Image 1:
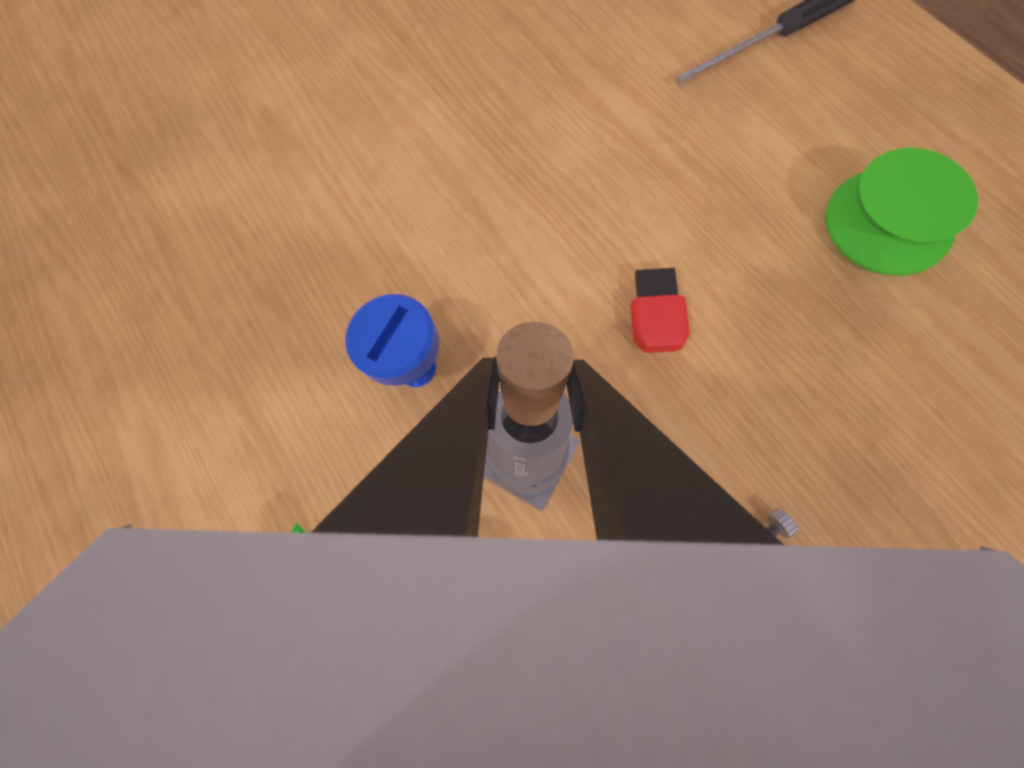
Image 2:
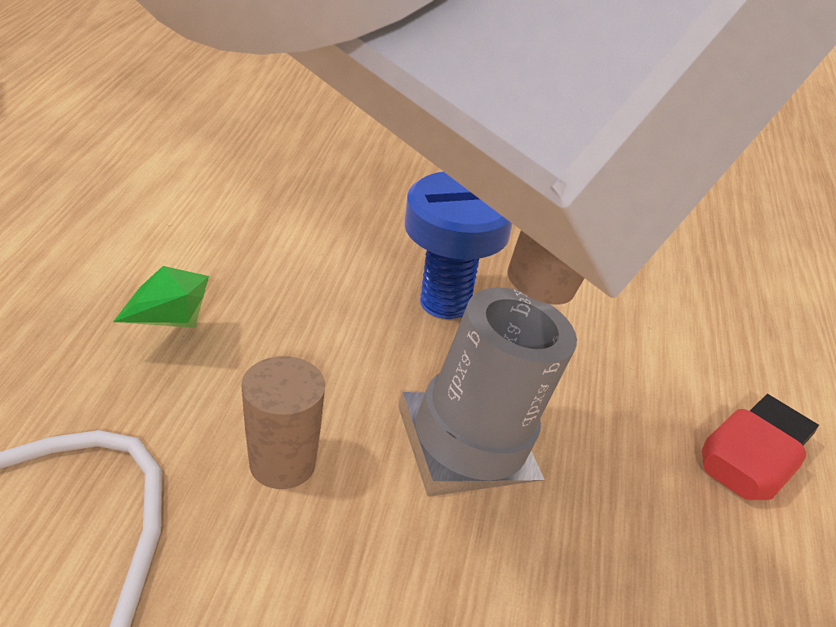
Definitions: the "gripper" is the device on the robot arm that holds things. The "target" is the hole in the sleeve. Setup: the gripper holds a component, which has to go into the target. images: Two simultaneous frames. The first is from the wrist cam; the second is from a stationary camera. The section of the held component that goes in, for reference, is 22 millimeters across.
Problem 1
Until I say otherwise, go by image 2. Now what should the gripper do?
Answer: It's lined up and straight, so guide it straight in.
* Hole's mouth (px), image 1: (529, 415)
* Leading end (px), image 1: (531, 399)
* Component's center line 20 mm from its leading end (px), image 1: (533, 374)
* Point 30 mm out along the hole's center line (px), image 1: (532, 381)
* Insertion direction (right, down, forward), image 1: [0.00, 0.43, 0.90]
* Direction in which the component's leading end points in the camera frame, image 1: [0.00, 0.43, 0.90]
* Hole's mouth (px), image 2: (522, 323)
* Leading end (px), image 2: (540, 282)
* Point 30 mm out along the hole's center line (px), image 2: (560, 238)
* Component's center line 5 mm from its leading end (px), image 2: (547, 267)
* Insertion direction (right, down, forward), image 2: [-0.28, 0.77, 0.58]
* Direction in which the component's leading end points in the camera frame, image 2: [-0.28, 0.77, 0.58]
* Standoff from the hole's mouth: 15.1 mm
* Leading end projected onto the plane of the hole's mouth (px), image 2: (522, 323)
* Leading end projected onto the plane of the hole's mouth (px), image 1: (529, 415)
